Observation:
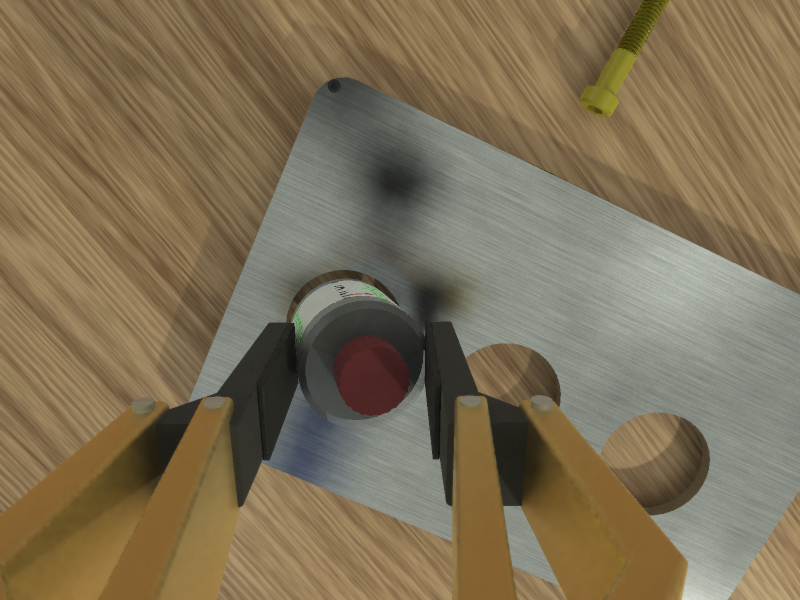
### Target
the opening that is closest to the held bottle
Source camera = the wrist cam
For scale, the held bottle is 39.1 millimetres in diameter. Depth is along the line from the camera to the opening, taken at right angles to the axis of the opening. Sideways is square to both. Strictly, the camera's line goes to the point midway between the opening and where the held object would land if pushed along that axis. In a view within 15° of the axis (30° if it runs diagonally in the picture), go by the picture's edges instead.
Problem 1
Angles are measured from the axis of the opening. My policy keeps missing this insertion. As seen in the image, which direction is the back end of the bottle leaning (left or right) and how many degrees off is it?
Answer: Right, 13 degrees
